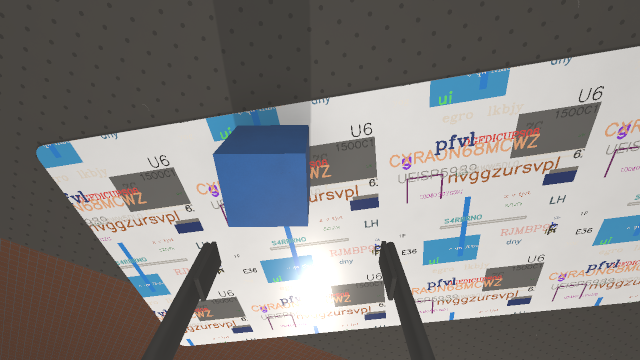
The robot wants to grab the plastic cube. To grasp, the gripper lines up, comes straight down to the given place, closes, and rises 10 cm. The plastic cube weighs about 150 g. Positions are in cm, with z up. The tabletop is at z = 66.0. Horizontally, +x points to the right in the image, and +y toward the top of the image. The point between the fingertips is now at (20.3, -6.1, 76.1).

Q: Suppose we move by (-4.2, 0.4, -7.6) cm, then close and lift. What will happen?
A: A finger hits the plastic cube on the way in.

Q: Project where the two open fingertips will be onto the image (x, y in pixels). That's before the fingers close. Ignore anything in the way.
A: (195, 173) and (302, 172)

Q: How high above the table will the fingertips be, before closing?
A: 2.4 cm

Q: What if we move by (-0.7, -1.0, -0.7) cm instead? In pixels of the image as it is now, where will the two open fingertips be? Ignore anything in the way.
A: (214, 256) and (362, 255)

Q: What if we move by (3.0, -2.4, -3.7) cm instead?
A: (288, 238) and (408, 237)

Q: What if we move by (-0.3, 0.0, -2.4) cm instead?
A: (227, 221) and (365, 220)

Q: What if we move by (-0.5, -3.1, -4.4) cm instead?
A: (241, 239) and (355, 238)
